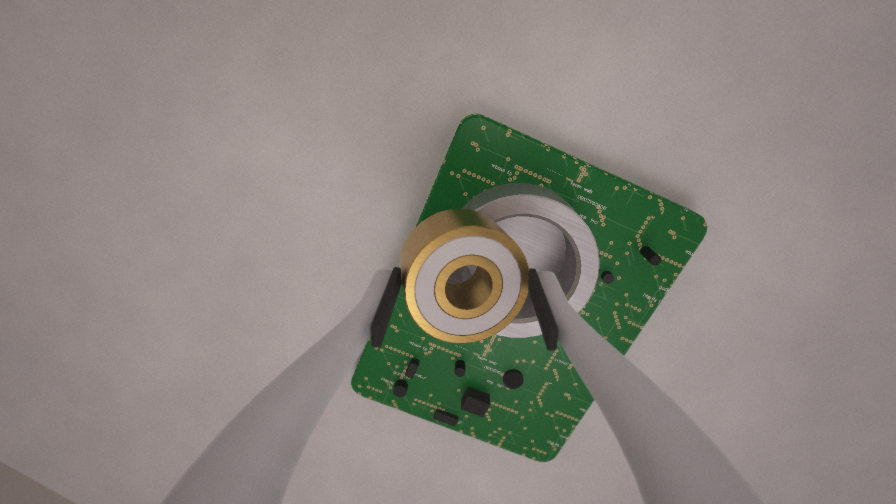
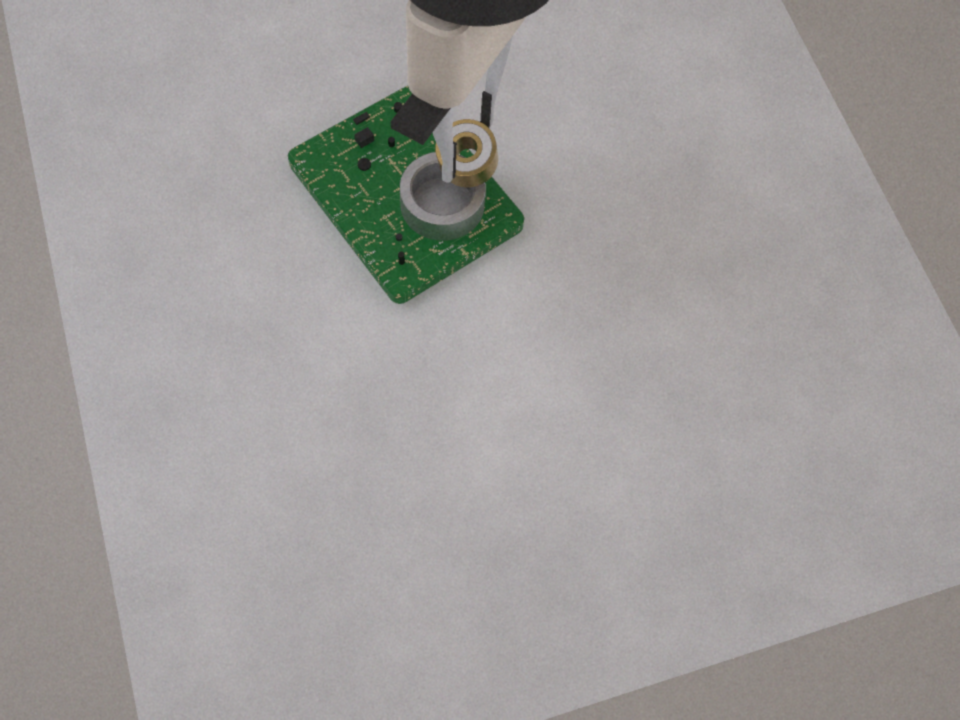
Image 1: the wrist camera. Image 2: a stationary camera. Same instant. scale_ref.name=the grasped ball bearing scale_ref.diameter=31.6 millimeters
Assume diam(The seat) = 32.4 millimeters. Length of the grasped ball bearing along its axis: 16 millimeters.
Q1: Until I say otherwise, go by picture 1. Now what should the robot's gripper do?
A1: Tilt the grasped ball bearing's back end 12.5 degrees left and 2.2 degrees closer to the camera, pivoting on its leading end. Move the grasped ball bearing 0.018 m right and 0.007 m farther from the camera. Then slide it straight in.
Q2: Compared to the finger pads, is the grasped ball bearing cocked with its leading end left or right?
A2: Left
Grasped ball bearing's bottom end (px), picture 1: (456, 264)
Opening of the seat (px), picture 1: (520, 271)
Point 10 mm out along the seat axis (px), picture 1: (525, 285)
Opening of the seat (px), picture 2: (442, 187)
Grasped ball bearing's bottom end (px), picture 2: (468, 159)
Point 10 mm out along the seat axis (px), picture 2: (442, 176)
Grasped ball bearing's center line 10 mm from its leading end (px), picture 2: (466, 151)
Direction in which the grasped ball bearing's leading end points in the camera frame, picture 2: [0.08, 0.23, 0.97]
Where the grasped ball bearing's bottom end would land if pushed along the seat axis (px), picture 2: (468, 165)
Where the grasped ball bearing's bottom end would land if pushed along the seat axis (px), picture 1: (456, 256)
